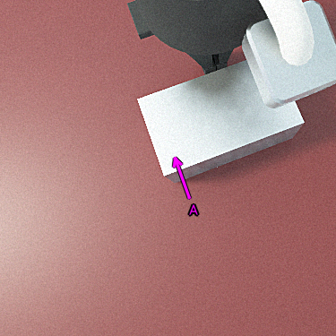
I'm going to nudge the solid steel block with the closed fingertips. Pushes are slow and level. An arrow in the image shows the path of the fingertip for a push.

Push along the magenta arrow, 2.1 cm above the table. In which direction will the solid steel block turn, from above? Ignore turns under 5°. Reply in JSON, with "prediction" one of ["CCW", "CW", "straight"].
{"prediction": "CW"}
